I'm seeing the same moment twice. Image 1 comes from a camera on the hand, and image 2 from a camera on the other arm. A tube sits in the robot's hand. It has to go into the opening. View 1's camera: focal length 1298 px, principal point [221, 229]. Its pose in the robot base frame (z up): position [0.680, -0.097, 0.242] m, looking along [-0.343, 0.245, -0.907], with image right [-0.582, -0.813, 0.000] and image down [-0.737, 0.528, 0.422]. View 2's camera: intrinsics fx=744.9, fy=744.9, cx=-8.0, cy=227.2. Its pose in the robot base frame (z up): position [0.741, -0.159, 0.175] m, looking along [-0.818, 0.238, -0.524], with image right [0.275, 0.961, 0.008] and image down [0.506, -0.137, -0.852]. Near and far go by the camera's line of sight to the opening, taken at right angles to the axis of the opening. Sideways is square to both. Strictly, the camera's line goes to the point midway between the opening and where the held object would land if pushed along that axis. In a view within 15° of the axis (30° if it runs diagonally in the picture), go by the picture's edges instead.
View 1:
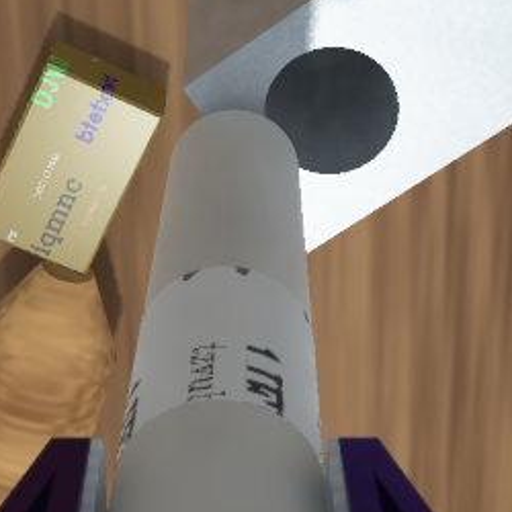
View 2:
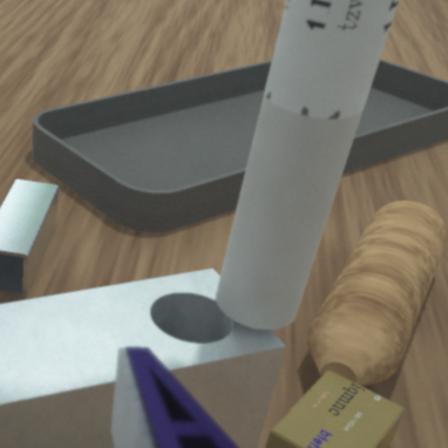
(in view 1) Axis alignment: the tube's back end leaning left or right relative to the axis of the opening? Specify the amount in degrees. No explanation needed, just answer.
left, 1.3 degrees

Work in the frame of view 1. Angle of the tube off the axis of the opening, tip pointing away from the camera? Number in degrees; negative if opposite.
+1.9

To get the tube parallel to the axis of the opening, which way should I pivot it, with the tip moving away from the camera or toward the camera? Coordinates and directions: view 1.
toward

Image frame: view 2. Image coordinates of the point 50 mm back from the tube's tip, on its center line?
[307, 121]

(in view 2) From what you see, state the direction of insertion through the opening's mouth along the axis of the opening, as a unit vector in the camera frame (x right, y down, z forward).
[-0.01, 0.85, 0.52]

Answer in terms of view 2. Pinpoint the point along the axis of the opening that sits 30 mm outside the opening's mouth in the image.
[211, 209]

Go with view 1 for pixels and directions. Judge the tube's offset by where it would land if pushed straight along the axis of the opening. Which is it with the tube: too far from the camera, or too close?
Too far from the camera, 6.9 mm.

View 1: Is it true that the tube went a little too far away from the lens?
Yes

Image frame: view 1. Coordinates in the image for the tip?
[234, 168]

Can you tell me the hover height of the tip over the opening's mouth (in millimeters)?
0.5 mm

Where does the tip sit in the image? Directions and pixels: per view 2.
[254, 306]

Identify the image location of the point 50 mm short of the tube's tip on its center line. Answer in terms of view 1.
[226, 323]

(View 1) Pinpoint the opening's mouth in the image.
[331, 111]

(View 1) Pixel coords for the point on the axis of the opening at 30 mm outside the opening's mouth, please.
[349, 193]

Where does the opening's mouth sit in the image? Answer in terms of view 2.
[191, 316]

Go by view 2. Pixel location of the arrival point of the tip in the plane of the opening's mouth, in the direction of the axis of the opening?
[254, 308]

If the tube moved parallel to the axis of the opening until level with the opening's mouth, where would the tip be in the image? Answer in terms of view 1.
[234, 167]

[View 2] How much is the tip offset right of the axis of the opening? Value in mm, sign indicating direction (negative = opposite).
+13.9
